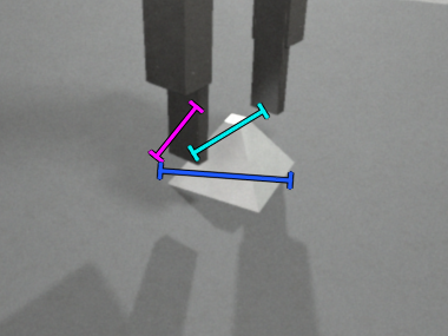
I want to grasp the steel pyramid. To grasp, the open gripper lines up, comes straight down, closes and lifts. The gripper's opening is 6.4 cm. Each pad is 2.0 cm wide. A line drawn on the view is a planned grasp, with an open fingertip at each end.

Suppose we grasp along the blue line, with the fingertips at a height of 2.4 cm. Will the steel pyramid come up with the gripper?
No.
